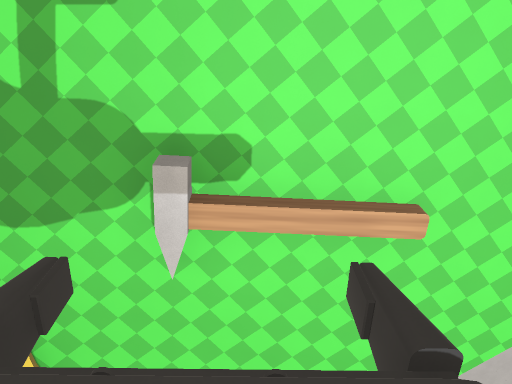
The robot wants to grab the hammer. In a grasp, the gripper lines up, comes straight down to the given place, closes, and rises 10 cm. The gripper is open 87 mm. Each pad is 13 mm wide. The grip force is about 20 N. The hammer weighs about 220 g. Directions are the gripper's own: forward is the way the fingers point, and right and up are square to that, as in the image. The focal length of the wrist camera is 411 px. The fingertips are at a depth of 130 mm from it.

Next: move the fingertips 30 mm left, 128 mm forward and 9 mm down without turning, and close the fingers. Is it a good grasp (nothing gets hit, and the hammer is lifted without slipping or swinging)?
Yes
